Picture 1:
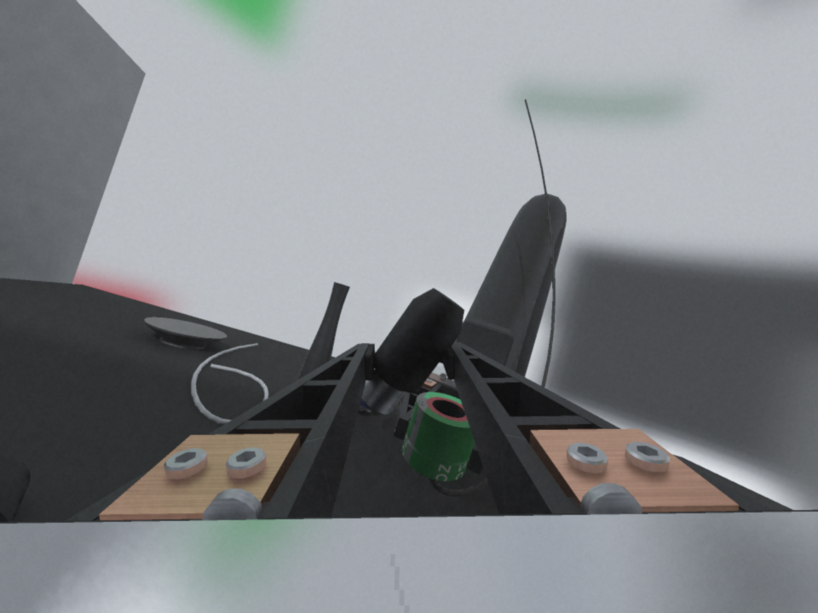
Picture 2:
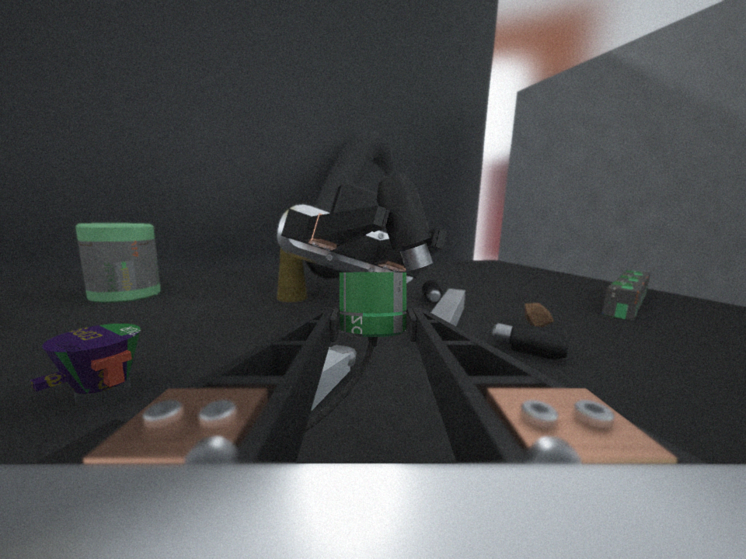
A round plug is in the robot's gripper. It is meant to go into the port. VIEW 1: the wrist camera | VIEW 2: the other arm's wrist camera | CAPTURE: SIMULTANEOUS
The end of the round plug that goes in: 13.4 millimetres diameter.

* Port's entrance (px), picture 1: (448, 408)
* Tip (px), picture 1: (372, 405)
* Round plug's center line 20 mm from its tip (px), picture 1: (404, 360)
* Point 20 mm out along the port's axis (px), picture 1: (462, 363)
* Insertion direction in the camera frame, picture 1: [-0.26, 0.95, 0.16]
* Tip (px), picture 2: (420, 270)
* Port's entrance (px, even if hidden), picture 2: (372, 272)
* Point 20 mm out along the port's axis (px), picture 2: (372, 224)
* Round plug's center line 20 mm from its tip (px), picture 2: (408, 231)
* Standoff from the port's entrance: 1.7 mm
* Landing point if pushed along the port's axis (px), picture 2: (420, 273)
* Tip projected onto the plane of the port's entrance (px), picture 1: (371, 409)
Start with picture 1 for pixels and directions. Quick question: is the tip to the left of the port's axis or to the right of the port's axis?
Left
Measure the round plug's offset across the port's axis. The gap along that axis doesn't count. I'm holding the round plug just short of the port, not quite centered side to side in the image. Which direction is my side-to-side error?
Leftward.
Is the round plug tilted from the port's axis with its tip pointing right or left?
Left
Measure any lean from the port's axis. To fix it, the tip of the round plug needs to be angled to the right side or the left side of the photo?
It needs to be angled to the right side.
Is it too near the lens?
Yes
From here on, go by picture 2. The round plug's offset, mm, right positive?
21.2 mm
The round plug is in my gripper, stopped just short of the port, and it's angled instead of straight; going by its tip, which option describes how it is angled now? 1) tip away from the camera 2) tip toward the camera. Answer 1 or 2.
1
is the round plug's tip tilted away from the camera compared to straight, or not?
yes
